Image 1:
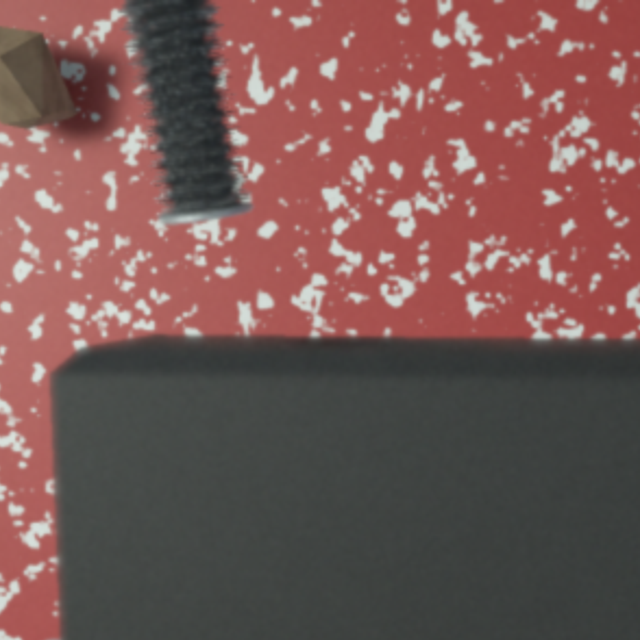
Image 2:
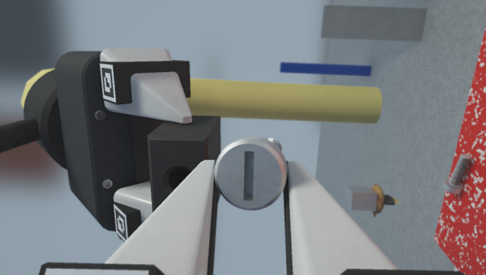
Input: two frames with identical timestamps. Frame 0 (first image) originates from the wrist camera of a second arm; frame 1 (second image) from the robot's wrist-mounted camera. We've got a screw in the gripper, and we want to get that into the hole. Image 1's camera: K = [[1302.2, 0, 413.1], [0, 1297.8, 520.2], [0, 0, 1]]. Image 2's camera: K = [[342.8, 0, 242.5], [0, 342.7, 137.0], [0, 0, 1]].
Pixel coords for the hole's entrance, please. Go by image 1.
(386, 342)

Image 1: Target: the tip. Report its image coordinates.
(206, 217)

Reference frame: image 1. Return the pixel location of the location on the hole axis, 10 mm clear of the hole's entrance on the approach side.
(386, 165)

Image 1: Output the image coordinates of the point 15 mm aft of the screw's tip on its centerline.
(171, 19)

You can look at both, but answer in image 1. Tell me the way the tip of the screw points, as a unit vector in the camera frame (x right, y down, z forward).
[0.13, 0.94, 0.31]

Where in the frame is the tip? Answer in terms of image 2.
(269, 150)

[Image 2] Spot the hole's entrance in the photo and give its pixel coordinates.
(180, 182)

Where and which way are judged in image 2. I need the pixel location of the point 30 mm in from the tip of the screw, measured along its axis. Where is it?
(254, 169)

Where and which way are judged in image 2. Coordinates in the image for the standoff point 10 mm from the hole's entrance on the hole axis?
(172, 194)

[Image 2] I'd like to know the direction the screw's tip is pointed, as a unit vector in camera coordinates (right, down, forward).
[0.19, -0.11, 0.98]

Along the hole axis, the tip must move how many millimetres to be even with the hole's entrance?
8.6 mm

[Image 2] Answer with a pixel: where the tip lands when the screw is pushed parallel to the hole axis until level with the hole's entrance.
(269, 142)

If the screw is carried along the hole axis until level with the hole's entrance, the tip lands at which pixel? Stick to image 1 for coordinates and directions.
(208, 324)

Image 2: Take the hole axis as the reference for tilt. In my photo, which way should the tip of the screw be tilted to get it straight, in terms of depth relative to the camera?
Toward the camera

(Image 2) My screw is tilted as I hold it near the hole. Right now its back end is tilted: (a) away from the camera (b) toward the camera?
b

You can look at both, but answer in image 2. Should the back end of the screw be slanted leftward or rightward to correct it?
It should be slanted rightward.

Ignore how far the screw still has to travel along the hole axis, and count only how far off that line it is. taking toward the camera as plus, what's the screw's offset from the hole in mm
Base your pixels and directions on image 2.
+24.1 mm

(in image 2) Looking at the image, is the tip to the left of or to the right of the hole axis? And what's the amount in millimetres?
right, 24.5 mm

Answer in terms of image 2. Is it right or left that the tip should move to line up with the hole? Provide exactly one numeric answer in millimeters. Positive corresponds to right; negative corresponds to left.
-24.5
